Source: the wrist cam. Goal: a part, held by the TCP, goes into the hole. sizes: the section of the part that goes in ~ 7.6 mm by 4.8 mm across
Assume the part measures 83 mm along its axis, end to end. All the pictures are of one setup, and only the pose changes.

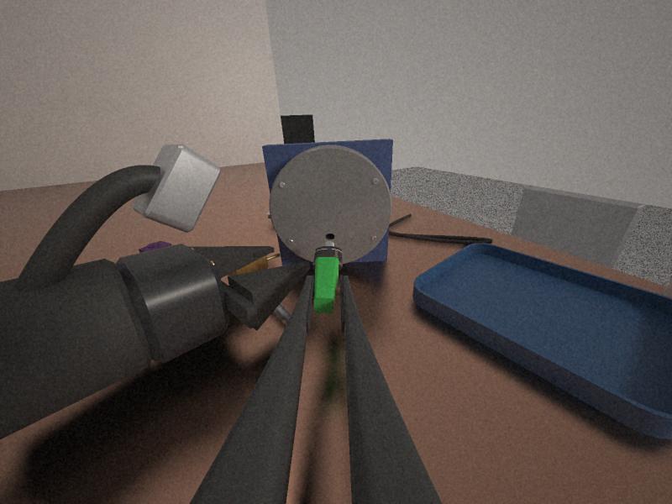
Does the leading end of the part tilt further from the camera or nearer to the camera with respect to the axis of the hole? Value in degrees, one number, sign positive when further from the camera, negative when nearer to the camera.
0.2
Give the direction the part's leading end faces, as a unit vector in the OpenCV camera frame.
[0.00, -0.45, 0.89]
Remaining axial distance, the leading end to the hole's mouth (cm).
2.55 cm

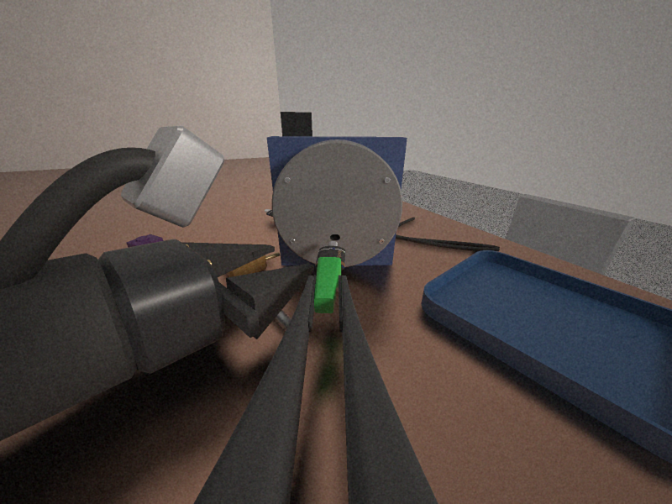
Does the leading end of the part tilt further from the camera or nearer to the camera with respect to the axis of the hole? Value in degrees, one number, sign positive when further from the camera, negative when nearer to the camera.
0.1
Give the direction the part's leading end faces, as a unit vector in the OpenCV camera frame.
[0.05, -0.45, 0.89]
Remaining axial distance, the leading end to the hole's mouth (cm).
1.22 cm

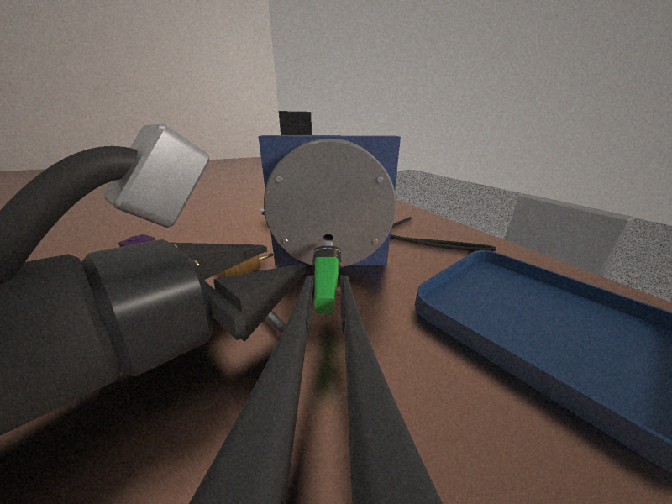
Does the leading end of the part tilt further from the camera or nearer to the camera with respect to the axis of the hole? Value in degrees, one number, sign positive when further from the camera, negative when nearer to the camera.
0.0
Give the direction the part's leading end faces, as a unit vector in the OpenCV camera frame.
[-0.02, -0.46, 0.89]
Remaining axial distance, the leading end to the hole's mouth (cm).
0.98 cm

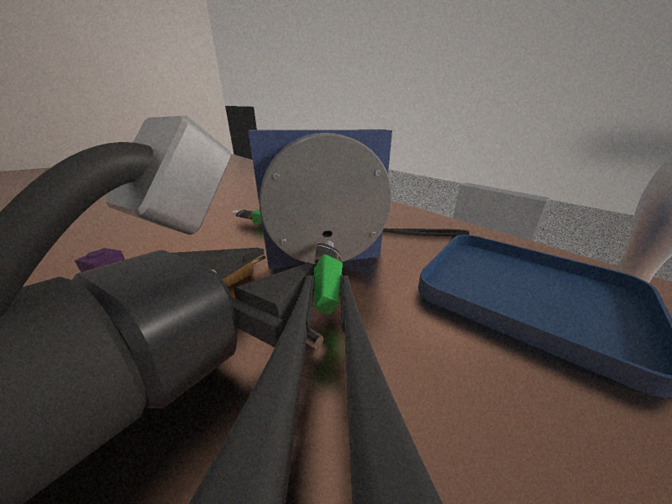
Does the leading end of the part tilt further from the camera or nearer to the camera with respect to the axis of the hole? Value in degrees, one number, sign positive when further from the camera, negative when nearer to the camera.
4.6
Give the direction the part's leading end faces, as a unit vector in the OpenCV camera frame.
[-0.02, -0.46, 0.89]
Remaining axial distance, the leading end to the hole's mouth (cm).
0.87 cm

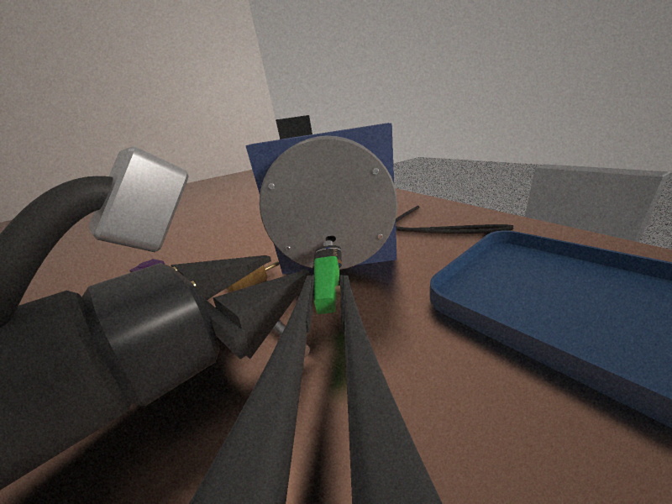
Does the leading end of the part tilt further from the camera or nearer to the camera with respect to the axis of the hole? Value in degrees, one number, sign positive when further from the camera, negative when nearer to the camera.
0.0
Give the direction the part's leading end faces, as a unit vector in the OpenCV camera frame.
[-0.02, -0.46, 0.89]
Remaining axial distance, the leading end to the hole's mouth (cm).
0.16 cm

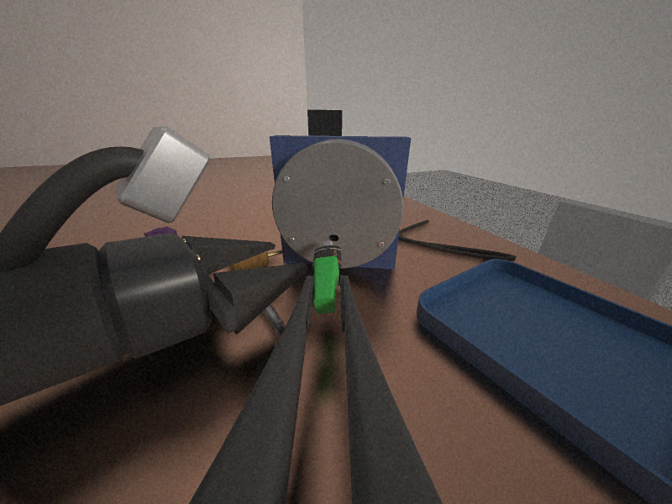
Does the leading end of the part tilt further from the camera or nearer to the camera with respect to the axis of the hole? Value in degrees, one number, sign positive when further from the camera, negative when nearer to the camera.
2.1
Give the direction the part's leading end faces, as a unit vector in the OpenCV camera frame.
[-0.02, -0.46, 0.89]
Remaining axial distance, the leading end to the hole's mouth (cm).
1.06 cm

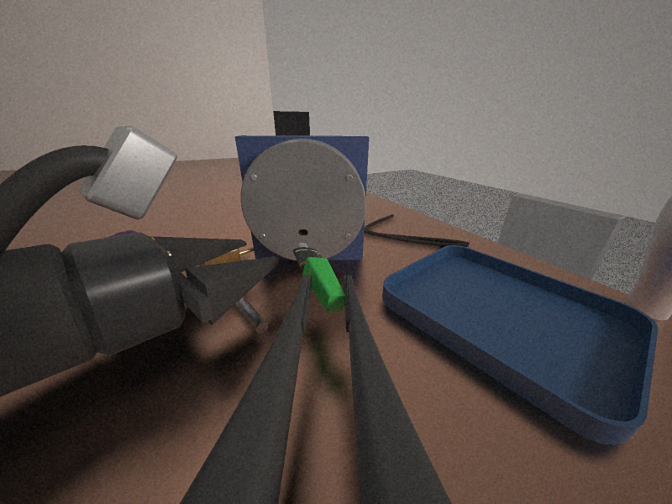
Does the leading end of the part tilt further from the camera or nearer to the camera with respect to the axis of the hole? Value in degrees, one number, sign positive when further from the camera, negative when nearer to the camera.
6.4
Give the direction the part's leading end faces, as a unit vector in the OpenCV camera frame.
[-0.36, -0.43, 0.83]
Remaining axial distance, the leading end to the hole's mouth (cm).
2.73 cm
